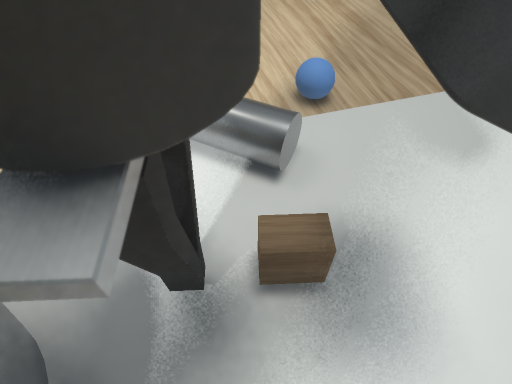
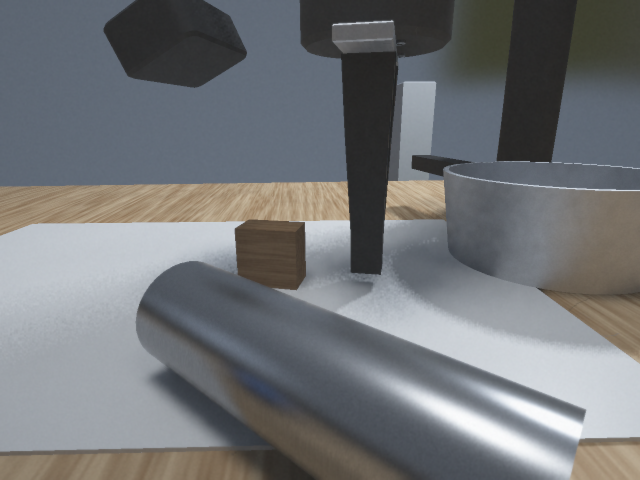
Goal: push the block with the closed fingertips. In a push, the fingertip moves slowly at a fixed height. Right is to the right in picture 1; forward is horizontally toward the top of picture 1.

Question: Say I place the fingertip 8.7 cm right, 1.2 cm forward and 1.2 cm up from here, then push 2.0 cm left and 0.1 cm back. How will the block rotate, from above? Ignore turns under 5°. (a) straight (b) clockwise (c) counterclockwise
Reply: a
